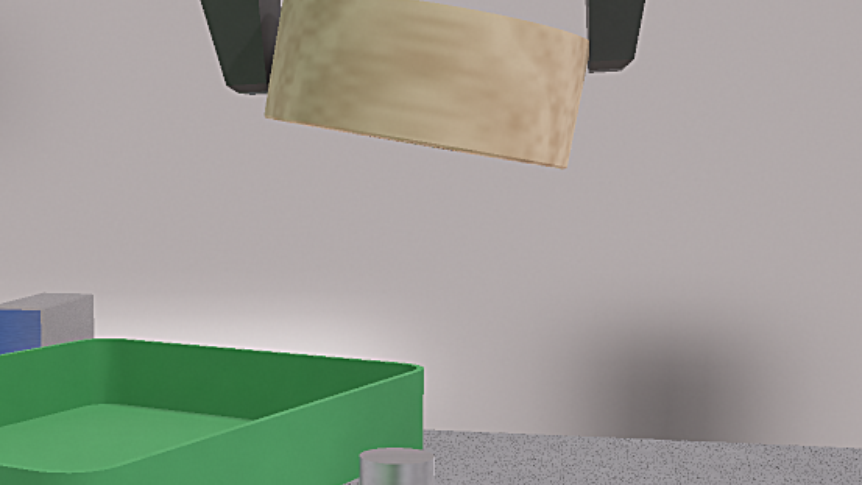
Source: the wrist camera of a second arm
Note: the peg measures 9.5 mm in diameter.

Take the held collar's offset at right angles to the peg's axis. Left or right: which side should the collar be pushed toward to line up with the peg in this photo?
left
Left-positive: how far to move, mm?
1.9 mm
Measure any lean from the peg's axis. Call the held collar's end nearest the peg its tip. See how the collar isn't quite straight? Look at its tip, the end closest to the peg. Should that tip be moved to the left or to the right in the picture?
Right
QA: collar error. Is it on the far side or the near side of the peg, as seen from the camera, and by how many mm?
Far side, 20.6 mm
